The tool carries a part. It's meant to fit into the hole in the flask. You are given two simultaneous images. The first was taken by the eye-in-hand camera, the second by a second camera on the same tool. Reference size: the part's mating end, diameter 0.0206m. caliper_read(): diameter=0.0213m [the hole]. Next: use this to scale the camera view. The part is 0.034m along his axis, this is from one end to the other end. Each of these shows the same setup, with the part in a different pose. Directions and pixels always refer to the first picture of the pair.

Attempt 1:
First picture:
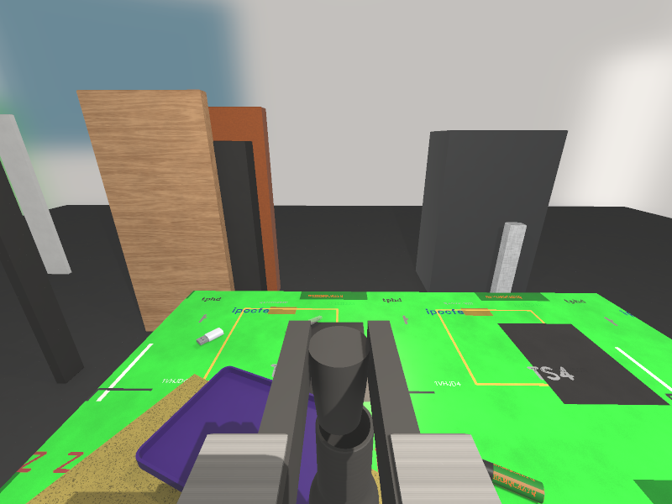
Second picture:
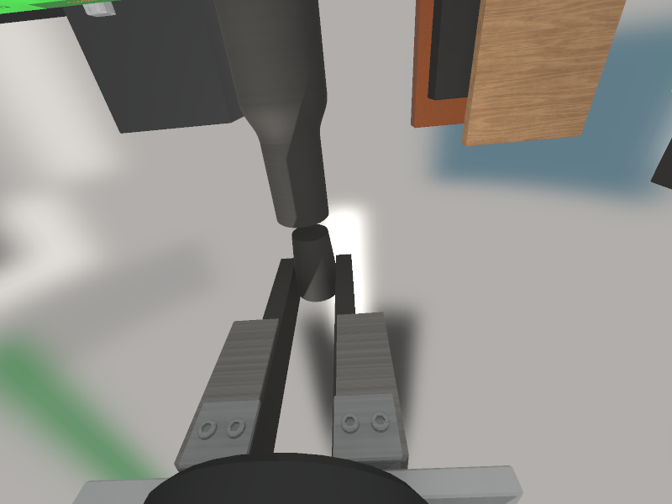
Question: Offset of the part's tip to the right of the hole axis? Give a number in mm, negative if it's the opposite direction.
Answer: -2.3
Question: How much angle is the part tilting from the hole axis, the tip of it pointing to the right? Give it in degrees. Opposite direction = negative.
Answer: 0

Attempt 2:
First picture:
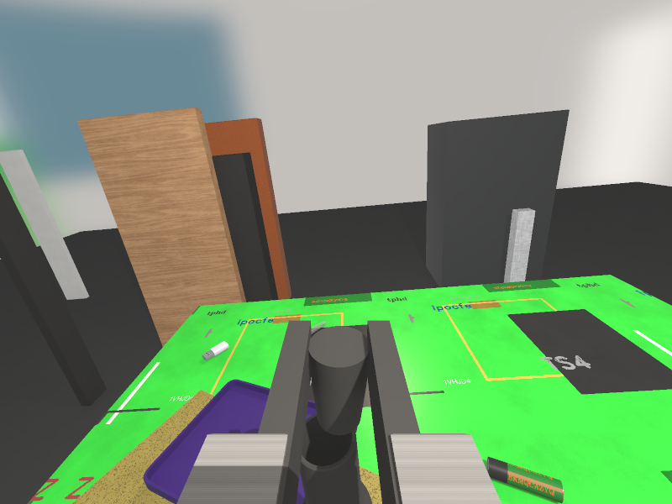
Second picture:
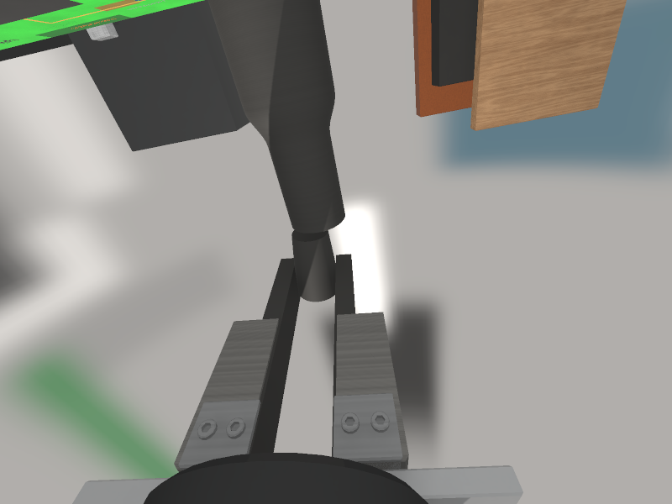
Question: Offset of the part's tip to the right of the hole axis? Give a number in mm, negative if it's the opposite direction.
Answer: 6.7
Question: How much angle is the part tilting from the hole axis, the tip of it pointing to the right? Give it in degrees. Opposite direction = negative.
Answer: -5
